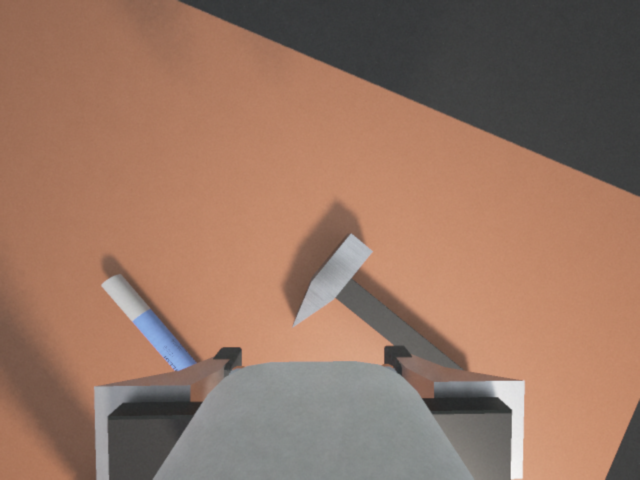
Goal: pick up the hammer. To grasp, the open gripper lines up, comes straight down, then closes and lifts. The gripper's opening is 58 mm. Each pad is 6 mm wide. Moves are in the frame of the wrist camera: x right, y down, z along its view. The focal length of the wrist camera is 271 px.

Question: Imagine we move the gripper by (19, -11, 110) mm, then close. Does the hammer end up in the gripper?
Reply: No

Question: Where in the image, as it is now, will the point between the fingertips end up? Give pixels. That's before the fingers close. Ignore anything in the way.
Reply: (340, 285)

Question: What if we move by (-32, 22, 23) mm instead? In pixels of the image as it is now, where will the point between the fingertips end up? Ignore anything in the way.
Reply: (249, 381)

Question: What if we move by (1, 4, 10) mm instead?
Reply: (315, 356)
